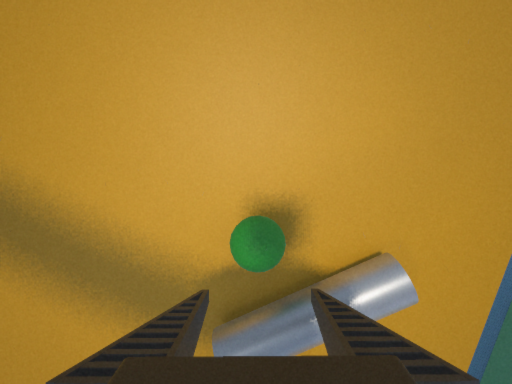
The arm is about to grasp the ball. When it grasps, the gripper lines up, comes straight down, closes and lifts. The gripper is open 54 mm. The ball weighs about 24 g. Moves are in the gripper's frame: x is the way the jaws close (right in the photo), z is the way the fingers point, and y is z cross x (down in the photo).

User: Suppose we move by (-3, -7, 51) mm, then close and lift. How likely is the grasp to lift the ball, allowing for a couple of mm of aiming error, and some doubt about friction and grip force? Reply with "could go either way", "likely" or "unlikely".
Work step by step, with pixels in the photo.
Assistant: Open fingertips: (217, 251) and (293, 251)
Their height above the table: 36 mm
Way in: clear.
The fingers overlap it by 7 mm from their tips.
They meet a corner or a slope.
That's too steep for friction to hold.
Answer: unlikely
